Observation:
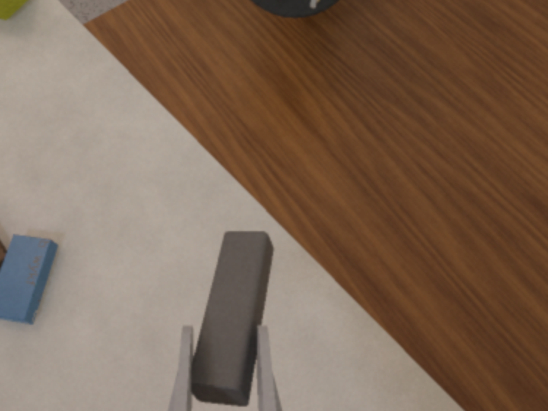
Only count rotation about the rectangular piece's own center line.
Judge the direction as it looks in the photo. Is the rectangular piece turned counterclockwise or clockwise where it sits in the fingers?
Counterclockwise
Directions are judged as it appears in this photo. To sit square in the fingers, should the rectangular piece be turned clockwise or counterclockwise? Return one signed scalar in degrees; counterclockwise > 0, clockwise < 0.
-17
